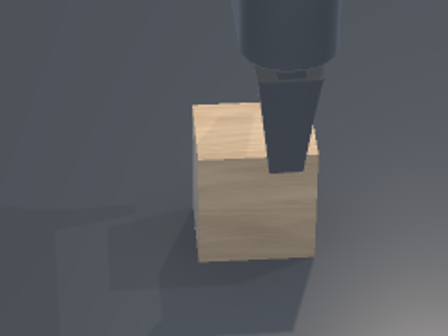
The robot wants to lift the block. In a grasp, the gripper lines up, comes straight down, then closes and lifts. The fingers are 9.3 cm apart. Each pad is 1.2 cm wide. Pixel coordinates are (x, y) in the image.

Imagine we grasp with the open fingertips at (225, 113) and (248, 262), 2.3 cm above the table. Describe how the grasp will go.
It's held firmly, and lifts cleanly.
